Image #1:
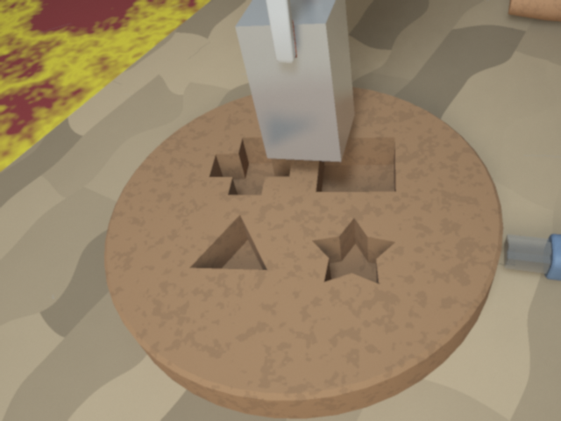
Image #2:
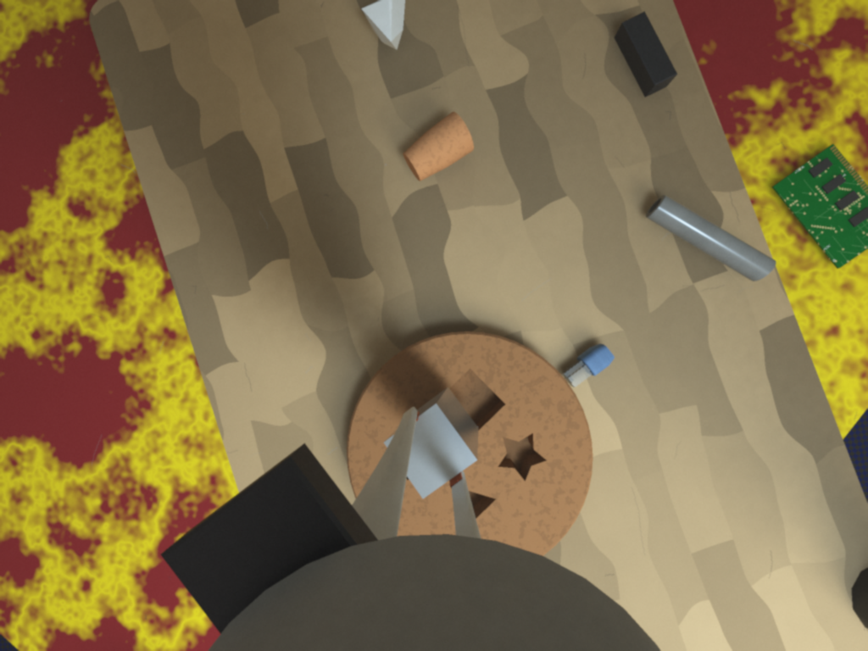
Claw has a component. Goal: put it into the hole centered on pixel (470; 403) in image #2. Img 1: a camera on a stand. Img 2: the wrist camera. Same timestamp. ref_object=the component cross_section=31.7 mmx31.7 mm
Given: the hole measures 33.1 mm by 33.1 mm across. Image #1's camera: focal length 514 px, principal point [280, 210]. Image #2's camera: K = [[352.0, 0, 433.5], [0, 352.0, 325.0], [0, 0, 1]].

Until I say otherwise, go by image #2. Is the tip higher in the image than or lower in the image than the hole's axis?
lower

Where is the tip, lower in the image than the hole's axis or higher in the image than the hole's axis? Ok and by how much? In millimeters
lower, 9 mm

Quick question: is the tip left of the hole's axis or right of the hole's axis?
left

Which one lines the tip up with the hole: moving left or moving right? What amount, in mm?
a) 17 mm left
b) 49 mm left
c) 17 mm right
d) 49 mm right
c

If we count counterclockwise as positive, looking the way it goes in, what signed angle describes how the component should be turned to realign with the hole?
8°

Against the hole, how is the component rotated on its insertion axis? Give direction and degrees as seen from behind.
Clockwise 8°

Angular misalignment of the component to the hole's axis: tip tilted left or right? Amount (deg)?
right, 4 deg

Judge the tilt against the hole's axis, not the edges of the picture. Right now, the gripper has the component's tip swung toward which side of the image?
Right
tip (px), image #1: [312, 135]
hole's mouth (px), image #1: [356, 163]
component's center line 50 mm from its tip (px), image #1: [294, 27]
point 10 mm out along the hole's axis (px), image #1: [355, 146]
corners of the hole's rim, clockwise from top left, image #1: [321, 138], [394, 137], [396, 191], [315, 191]
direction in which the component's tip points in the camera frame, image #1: [0.17, 0.69, 0.70]
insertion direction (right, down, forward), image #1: [0.14, 0.64, 0.75]
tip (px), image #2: [443, 421]
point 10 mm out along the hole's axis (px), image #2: [470, 406]
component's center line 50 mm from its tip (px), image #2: [432, 445]
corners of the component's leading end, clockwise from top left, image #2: [408, 415], [448, 386], [478, 428], [438, 457]
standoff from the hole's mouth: 12 mm
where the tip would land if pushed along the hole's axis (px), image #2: [443, 417]
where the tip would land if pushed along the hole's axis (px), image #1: [314, 155]
